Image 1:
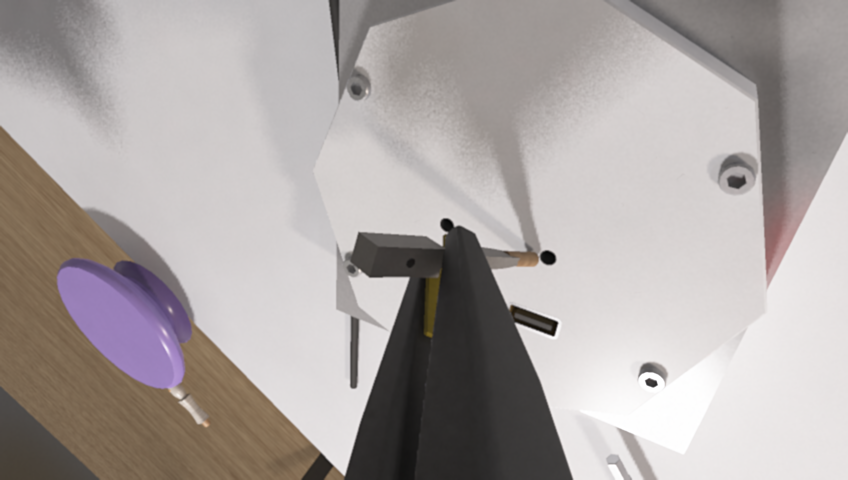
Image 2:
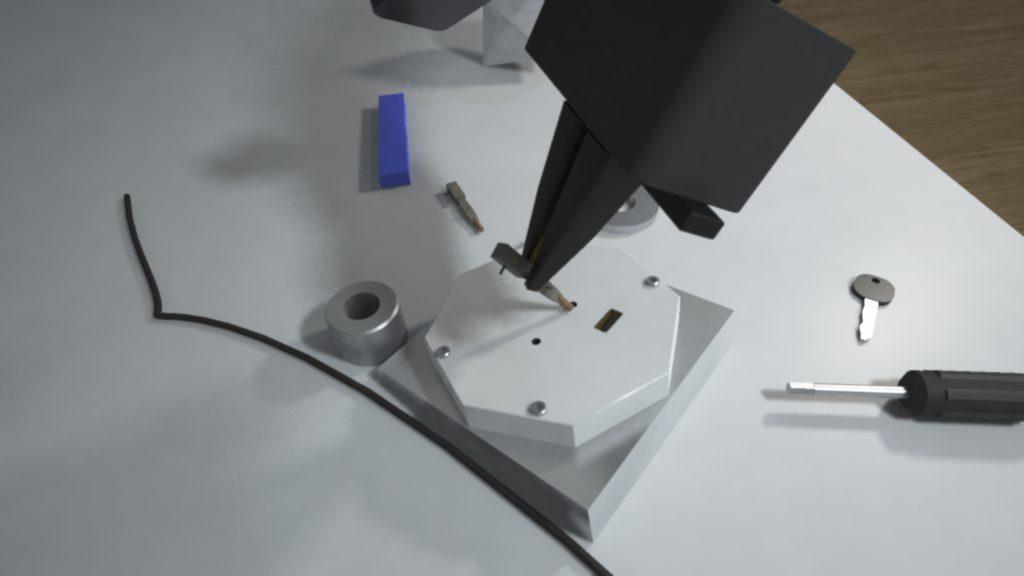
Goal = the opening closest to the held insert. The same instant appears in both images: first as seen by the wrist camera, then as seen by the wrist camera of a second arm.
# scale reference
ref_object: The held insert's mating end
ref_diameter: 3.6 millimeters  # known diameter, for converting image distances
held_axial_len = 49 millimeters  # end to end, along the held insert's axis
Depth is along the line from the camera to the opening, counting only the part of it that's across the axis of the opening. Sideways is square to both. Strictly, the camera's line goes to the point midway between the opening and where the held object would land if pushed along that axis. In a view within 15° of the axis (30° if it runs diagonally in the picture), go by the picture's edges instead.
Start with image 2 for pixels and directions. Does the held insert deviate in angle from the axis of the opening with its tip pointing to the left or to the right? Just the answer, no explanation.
right
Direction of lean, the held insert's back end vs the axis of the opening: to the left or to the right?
left
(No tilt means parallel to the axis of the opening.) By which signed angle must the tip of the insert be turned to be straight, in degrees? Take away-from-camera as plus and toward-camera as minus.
-10°
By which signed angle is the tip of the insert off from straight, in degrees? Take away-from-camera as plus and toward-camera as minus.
+10°
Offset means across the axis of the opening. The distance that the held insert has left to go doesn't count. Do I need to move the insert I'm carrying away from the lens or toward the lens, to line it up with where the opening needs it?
I need to move it away from the lens.
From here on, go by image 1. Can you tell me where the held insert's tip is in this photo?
[533, 259]
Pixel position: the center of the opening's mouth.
[548, 257]
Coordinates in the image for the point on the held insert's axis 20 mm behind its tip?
[474, 257]
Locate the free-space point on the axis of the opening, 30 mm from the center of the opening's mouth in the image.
[504, 327]
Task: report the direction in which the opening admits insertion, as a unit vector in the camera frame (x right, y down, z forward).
[0.45, -0.42, 0.78]
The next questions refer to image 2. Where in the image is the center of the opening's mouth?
[572, 304]
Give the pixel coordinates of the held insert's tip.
[570, 307]
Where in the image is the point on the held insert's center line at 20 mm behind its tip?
[543, 285]
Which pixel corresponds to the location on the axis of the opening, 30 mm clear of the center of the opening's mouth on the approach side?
[567, 251]
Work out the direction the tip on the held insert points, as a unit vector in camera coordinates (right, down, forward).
[0.63, 0.48, 0.61]
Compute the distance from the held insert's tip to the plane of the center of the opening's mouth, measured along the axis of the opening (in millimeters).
1.0
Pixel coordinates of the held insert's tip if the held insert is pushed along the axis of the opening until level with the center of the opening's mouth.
[570, 309]
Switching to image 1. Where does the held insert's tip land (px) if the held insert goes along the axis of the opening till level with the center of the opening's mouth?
[534, 257]
